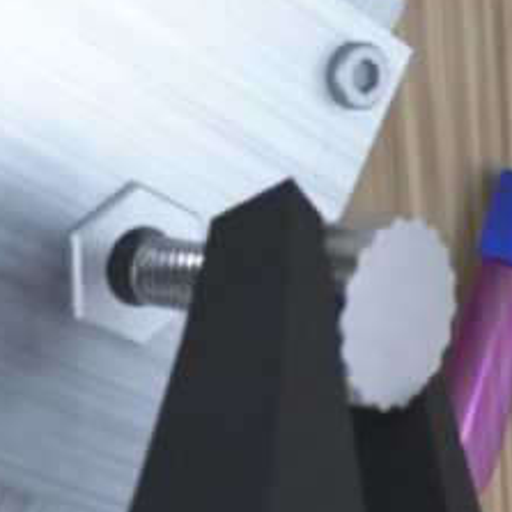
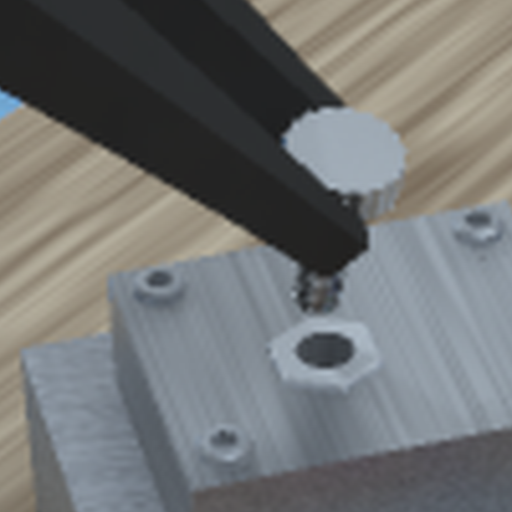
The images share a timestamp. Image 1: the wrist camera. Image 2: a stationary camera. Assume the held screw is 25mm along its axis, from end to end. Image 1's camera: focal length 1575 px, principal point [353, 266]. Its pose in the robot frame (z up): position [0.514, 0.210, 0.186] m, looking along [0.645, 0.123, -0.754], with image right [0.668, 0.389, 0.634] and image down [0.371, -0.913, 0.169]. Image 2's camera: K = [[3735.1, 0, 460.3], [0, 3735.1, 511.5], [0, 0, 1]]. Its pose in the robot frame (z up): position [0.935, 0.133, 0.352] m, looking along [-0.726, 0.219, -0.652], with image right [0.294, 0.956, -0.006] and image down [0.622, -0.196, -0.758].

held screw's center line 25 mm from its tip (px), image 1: [399, 313]
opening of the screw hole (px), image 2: [325, 349]
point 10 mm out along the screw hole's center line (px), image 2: [322, 284]
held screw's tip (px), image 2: [315, 299]
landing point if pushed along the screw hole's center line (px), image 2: [317, 338]
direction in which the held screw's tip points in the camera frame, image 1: [-0.79, -0.12, 0.60]
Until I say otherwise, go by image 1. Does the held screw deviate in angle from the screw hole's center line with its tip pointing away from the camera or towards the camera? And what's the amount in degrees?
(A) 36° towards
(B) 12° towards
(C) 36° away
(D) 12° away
B
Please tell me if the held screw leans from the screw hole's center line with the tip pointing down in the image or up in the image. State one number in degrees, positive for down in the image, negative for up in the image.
6
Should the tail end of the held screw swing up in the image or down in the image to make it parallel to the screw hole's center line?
down
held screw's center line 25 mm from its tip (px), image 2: [345, 150]
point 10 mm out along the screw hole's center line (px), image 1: [206, 287]
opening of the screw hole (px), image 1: [141, 266]
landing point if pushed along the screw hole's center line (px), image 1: [117, 258]
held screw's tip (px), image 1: [155, 270]
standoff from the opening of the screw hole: 5.9 mm
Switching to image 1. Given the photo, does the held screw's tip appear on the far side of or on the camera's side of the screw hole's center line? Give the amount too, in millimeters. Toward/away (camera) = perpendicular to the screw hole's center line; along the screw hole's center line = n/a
camera's side, 2.6 mm
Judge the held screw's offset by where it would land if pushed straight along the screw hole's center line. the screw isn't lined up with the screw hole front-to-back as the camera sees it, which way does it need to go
back, away from the camera
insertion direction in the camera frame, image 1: [-0.63, -0.17, 0.75]
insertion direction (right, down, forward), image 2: [0.01, 0.76, 0.65]
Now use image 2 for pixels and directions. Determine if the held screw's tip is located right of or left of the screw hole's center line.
left
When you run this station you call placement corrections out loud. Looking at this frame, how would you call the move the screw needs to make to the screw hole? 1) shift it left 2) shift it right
2
